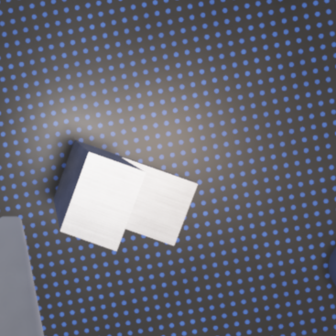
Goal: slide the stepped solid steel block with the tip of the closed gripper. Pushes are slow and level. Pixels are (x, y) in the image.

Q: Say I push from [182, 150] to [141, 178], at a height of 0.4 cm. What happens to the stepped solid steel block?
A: It slides, and turns clockwise by about 30° (seen from above).
